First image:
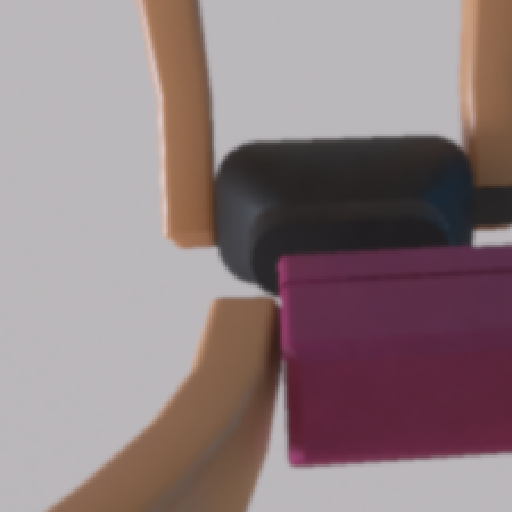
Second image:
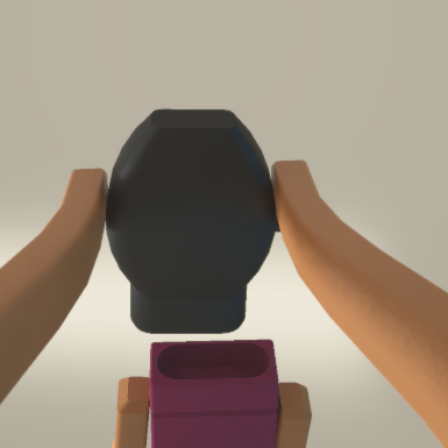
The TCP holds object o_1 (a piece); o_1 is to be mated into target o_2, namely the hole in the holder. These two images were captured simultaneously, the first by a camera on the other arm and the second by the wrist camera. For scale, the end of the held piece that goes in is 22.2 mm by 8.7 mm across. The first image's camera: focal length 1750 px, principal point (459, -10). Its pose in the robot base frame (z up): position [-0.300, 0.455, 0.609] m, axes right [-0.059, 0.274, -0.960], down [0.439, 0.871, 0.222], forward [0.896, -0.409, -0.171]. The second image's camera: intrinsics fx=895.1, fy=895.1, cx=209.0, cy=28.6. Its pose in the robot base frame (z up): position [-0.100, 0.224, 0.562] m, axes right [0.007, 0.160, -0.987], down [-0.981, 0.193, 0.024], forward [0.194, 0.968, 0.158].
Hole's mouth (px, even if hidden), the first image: (408, 303)
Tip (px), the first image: (350, 258)
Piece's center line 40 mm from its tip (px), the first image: (342, 180)
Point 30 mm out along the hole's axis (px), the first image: (385, 211)
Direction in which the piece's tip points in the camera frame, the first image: [0.09, 0.10, -0.99]
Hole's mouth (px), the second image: (213, 360)
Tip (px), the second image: (187, 319)
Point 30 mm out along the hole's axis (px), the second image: (214, 240)
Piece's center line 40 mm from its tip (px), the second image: (192, 133)
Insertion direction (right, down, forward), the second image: [-0.01, 0.90, 0.43]
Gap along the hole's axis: 11.8 mm
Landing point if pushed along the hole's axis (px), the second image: (188, 365)
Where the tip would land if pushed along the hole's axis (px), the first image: (357, 298)

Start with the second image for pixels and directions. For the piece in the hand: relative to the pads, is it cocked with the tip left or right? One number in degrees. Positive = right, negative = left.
-3

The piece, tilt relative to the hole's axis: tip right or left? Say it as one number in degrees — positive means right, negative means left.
-1

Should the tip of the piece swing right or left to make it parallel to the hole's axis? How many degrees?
Right, 1 degree

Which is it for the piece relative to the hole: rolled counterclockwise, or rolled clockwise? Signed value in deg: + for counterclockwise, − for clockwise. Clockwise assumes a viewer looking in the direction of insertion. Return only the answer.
0

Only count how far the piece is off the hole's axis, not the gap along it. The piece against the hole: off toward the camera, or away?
toward the camera

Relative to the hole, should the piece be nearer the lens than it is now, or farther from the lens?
Farther

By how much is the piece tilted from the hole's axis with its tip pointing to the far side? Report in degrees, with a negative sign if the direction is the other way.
-5

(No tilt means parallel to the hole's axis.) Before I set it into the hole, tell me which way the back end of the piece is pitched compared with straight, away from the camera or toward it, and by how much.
Away from the camera by 5°
